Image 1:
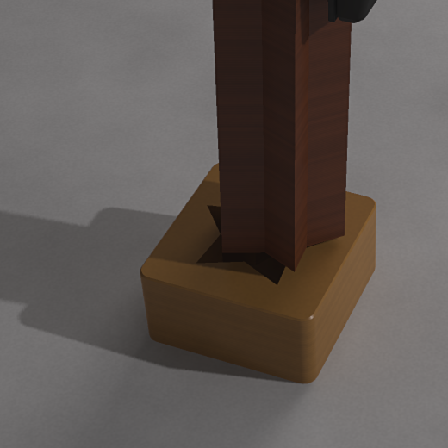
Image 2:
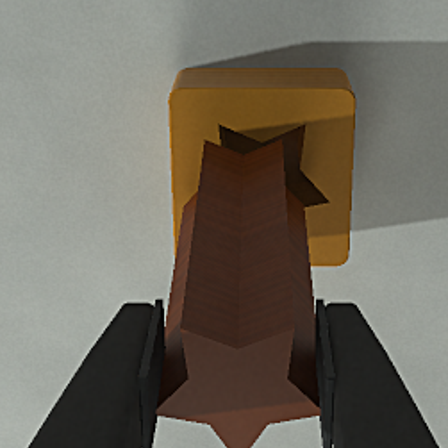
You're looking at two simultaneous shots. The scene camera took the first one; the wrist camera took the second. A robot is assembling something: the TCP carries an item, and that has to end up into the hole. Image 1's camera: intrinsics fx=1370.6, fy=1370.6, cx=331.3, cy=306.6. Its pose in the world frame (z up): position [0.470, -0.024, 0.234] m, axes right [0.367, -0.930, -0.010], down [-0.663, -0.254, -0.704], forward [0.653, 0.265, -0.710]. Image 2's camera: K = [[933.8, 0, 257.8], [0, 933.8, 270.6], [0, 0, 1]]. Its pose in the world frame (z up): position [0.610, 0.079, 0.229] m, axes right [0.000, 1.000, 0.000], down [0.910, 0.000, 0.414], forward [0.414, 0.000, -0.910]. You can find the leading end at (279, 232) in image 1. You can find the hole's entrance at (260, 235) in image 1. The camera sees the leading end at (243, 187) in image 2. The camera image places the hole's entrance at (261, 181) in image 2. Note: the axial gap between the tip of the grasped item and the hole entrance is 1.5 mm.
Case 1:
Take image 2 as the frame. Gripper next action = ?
Tilt the item's back end 5.0 degrees closer to the camera, pivoting on its leading end. Shift the item 4 mm right and 1 mm closer to the camera. Then push it straight in.
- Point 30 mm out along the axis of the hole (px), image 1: (254, 132)
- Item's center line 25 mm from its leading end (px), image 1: (278, 140)
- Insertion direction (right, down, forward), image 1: [0.01, 0.70, 0.71]
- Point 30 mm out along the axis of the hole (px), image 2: (262, 229)
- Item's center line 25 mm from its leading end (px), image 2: (242, 237)
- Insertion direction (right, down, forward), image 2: [0.00, -0.41, 0.91]
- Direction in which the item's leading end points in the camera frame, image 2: [0.00, -0.49, 0.87]
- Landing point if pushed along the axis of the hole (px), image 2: (243, 185)
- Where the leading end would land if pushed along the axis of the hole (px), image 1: (279, 236)
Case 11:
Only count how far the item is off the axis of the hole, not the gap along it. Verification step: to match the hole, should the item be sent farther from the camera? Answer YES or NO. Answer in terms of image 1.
YES
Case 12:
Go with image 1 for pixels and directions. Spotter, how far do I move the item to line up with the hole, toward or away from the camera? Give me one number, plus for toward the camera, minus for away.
-1 mm
